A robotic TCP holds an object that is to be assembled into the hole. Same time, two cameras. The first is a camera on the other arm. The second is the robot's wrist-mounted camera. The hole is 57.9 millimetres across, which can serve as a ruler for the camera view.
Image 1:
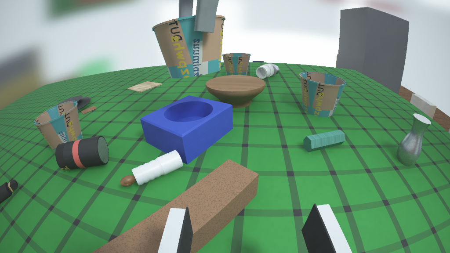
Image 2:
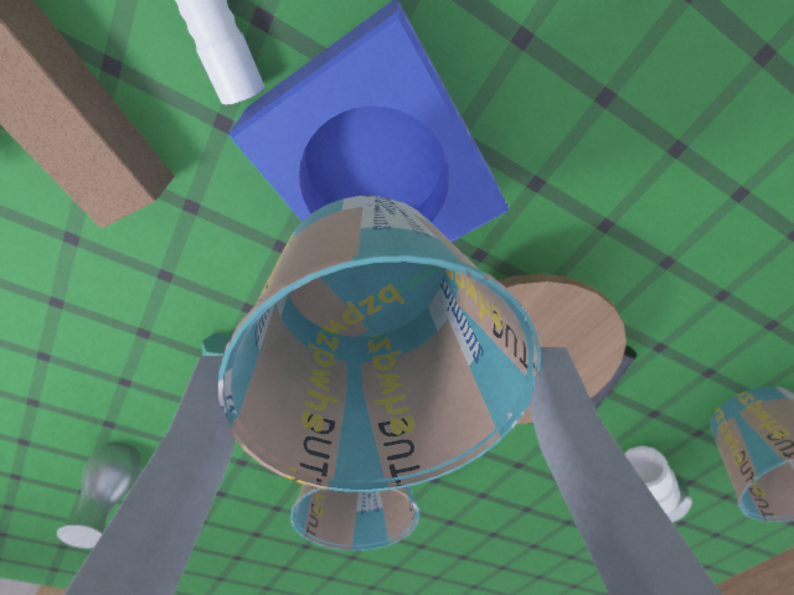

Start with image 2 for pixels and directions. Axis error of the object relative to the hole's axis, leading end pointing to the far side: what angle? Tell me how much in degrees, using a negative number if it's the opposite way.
2.3
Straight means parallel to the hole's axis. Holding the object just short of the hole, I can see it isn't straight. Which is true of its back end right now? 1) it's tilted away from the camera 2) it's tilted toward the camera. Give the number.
2
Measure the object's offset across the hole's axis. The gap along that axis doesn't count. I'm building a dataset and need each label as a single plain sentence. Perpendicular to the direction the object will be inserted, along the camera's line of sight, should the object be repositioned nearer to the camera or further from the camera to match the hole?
It should be repositioned nearer to the camera.
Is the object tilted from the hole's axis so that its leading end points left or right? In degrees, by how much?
5.9° left
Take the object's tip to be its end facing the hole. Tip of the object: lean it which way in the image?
Right
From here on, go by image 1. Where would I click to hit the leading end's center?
(195, 72)
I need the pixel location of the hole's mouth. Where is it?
(188, 110)
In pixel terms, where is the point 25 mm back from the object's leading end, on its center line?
(192, 50)
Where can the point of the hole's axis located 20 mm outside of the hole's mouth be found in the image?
(186, 94)
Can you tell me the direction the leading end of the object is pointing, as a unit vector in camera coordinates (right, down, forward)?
[0.11, 0.91, 0.40]
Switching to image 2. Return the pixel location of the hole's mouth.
(374, 182)
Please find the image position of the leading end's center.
(365, 272)
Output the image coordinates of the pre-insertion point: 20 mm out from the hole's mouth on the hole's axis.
(374, 206)
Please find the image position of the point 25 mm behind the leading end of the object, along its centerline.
(373, 318)
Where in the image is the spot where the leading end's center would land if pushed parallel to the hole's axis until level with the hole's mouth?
(367, 211)
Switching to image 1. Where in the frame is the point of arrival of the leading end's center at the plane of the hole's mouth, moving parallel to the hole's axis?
(199, 109)
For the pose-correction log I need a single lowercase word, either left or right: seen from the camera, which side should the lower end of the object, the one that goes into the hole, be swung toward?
left
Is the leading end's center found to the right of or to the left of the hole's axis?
Right
